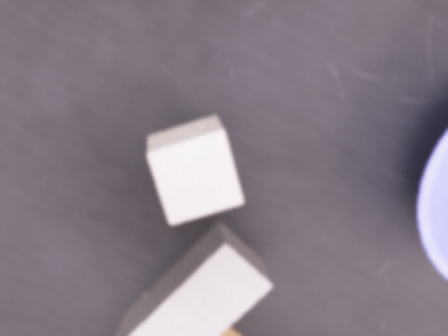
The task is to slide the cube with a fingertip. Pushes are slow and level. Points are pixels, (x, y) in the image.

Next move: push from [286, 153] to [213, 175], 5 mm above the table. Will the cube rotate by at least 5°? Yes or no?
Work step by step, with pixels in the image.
In the image, it goes mostly left.
The center of mass is at [193, 168]. Projected to the push's height, it's at [192, 162].
The push's line passes below the center of mass.
Pushing left, below the center of mass, turns it clockwise.
Answer: Yes
